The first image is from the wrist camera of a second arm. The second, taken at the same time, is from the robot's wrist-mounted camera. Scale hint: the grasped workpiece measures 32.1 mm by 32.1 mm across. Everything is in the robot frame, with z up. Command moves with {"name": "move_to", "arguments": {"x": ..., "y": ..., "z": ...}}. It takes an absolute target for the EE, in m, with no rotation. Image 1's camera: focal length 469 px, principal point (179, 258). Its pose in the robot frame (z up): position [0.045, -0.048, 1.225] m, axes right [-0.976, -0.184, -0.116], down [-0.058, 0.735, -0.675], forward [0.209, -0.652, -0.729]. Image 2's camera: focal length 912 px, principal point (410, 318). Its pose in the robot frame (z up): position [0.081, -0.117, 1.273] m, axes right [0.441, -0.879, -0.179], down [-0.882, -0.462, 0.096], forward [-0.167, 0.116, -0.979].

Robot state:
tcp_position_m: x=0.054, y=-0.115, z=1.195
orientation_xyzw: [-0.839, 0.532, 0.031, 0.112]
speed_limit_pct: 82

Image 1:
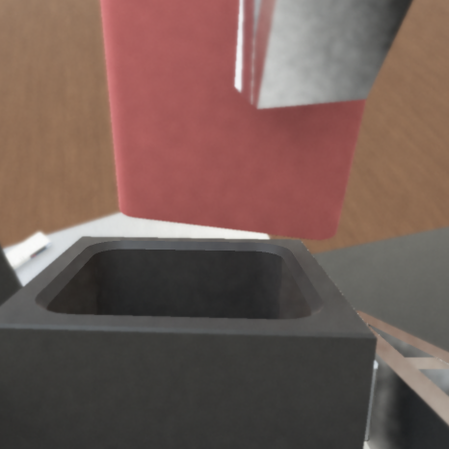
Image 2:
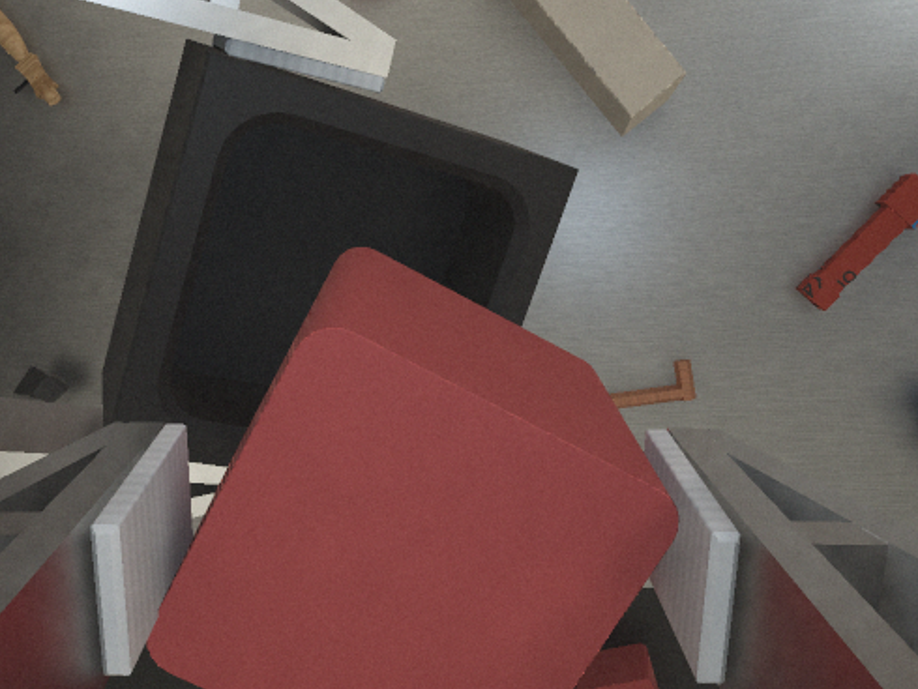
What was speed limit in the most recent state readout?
82%
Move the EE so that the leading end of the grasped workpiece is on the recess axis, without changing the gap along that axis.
{"name": "move_to", "arguments": {"x": 0.062, "y": -0.109, "z": 1.199}}
